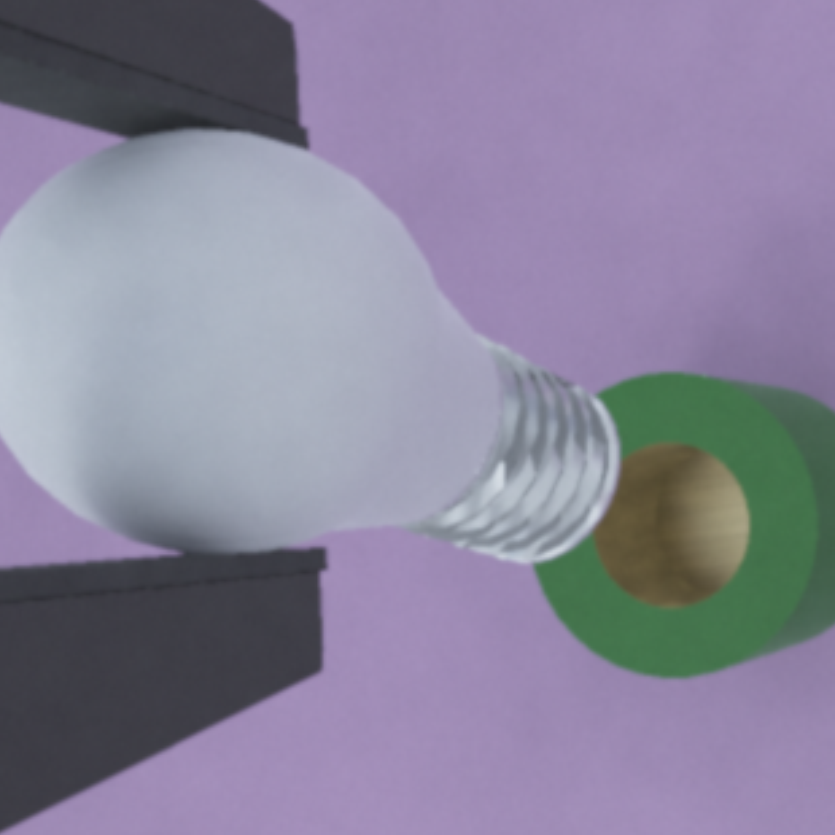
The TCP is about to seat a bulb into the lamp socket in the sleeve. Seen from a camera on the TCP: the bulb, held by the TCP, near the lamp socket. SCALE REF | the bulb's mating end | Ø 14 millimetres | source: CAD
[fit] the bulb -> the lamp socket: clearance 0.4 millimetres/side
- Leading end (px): [544, 473]
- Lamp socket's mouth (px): [669, 525]
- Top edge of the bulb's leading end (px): [554, 385]
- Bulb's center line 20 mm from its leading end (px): [342, 392]
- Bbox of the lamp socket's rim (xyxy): [592, 442, 748, 607]
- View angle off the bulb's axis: 40°
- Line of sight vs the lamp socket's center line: 23°
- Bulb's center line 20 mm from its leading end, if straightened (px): [388, 473]
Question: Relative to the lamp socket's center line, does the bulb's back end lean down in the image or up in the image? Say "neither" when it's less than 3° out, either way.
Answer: Up
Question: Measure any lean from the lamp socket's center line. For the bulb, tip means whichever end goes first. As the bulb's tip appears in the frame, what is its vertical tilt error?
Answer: Tip tilted down
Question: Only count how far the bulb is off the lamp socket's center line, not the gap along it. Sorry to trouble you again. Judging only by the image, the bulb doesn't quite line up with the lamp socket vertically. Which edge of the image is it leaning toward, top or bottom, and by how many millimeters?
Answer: Top, 4.6 mm
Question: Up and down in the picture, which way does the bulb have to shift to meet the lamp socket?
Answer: Down
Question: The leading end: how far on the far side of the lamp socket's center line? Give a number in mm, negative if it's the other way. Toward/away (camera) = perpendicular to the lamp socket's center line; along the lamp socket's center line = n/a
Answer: -2.0
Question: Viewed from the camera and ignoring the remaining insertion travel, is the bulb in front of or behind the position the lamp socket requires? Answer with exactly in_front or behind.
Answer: in_front
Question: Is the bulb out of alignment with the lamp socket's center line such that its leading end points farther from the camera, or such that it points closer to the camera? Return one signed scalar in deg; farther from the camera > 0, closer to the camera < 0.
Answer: -10
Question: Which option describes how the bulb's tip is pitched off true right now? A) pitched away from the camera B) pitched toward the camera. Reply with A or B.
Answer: B
